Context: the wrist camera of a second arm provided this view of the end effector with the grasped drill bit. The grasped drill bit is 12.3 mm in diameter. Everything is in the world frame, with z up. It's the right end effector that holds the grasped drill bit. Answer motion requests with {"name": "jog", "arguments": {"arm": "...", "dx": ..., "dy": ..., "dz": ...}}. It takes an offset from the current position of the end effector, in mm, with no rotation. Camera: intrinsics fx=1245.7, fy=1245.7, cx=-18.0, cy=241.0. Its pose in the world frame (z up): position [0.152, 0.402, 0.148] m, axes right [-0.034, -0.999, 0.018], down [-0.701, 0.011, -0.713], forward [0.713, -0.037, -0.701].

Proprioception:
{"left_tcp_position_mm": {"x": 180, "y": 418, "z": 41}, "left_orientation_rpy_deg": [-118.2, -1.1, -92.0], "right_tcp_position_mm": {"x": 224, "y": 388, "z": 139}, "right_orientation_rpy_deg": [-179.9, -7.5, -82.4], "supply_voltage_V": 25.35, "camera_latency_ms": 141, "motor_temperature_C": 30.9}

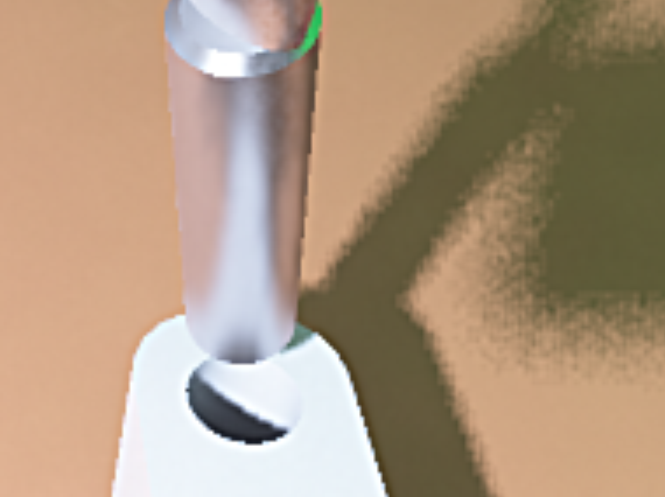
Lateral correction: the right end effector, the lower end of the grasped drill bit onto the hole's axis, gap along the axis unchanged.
{"name": "jog", "arguments": {"arm": "right", "dx": -5, "dy": -1, "dz": 0}}
